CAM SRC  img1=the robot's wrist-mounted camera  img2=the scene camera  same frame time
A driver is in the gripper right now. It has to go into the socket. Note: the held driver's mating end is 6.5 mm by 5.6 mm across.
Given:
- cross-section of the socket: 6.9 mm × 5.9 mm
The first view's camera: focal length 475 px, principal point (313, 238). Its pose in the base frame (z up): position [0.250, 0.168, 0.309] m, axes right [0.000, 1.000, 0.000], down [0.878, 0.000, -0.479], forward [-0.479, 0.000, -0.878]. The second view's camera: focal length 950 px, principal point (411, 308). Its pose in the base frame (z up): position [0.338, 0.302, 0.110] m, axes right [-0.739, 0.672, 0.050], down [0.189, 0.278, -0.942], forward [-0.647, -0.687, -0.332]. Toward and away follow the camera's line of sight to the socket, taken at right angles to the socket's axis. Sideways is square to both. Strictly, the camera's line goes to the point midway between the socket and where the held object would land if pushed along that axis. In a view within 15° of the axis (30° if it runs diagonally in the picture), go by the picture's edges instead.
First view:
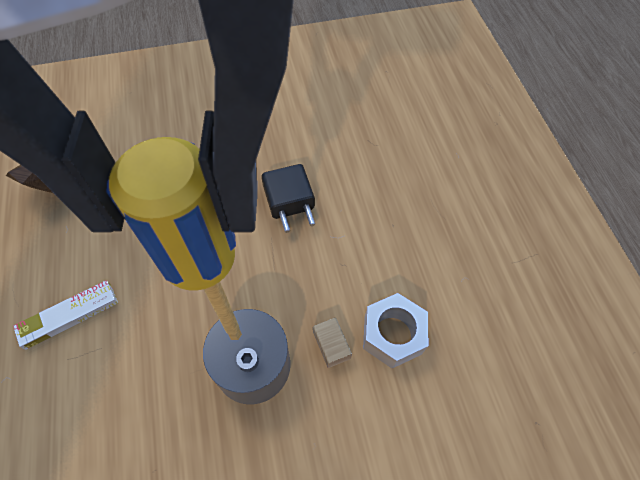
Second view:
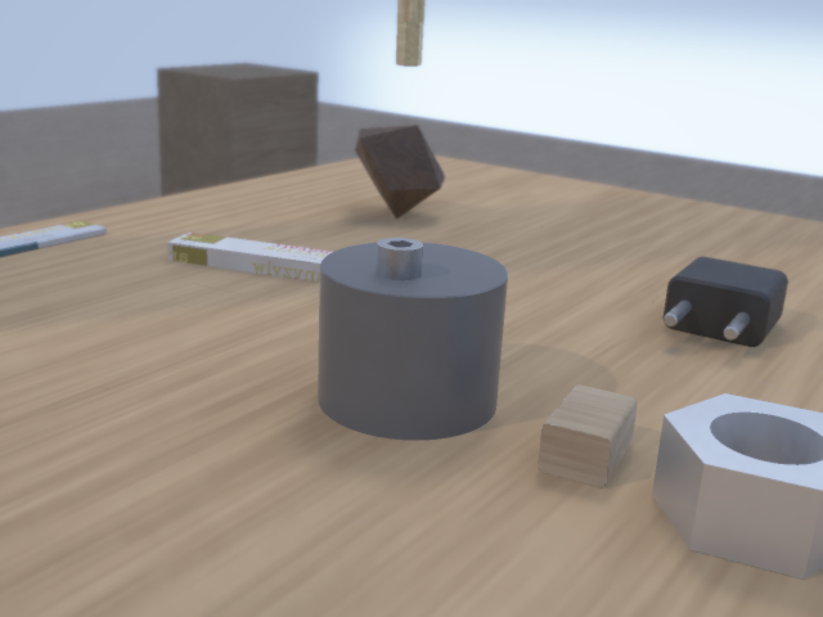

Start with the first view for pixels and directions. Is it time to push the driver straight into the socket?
Yes. It's lined up and straight, so slide it straight in.
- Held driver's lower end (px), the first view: (235, 334)
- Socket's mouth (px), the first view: (246, 358)
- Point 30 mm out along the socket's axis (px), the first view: (239, 342)
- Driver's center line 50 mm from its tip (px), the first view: (216, 296)
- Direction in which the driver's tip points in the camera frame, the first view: [0.00, 0.47, 0.88]
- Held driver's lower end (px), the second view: (408, 65)
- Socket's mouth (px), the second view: (400, 243)
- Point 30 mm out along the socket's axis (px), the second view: (406, 123)
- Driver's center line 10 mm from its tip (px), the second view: (410, 21)
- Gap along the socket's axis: 43.6 mm
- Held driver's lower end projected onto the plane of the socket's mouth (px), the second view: (400, 243)
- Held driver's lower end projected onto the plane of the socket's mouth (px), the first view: (246, 358)
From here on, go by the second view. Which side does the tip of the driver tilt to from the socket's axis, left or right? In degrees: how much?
0°
